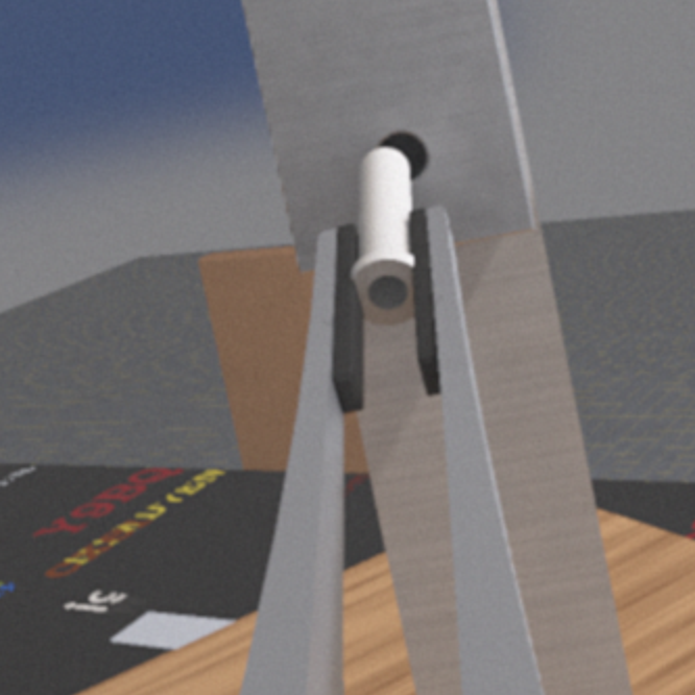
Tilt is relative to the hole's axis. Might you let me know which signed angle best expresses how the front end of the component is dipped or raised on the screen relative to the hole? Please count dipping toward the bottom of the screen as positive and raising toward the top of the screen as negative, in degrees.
-18°
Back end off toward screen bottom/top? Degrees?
Toward screen bottom, 18°
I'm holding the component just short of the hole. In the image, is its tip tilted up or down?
Up
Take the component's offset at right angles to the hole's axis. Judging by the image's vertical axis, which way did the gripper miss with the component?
Down
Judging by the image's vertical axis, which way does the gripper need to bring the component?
Up
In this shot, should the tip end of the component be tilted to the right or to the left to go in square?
It should be tilted to the right.
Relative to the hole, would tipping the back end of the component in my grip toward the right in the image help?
No
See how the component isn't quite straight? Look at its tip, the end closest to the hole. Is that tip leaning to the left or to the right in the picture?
Left
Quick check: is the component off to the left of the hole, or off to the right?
It's off to the left.
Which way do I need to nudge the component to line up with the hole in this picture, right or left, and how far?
Right, 2 mm
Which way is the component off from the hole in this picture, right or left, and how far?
Left, 2 mm
